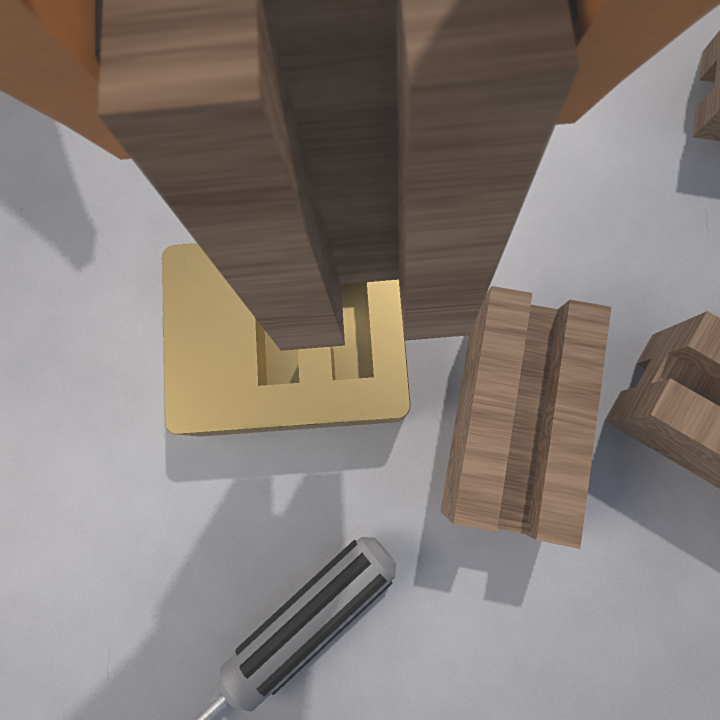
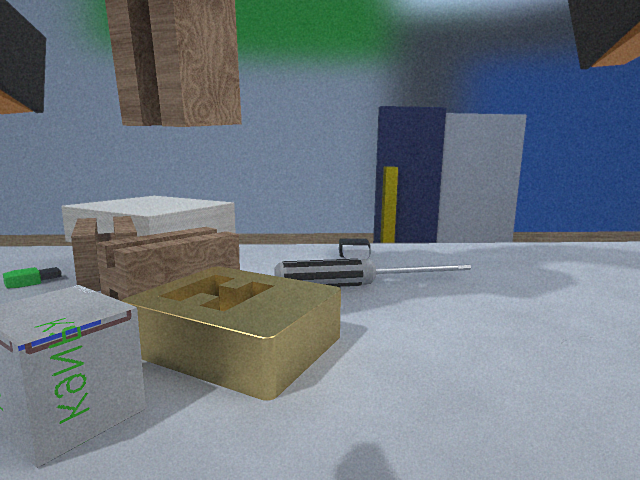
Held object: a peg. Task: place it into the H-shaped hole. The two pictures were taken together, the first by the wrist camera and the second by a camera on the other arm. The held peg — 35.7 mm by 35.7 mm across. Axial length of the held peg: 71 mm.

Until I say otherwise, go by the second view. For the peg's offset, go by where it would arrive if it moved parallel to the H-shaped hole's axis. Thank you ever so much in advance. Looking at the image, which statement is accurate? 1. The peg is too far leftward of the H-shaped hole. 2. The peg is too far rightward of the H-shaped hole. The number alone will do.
1
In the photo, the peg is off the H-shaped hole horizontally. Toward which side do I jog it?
The right side
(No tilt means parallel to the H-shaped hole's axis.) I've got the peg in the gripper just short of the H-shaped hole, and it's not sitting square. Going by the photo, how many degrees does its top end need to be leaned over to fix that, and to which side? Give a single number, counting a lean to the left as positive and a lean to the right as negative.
-2°
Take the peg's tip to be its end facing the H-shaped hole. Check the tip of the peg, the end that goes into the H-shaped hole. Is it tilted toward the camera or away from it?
Away from it
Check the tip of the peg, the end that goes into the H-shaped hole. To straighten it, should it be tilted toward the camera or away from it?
Toward the camera
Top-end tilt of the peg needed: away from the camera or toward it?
The top end needs tilting 5° away from the camera.
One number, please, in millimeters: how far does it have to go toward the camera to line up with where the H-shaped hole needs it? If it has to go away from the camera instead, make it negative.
+15.2 mm
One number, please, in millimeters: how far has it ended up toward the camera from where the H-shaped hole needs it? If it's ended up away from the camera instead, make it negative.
-15.2 mm
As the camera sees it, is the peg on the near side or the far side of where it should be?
the far side
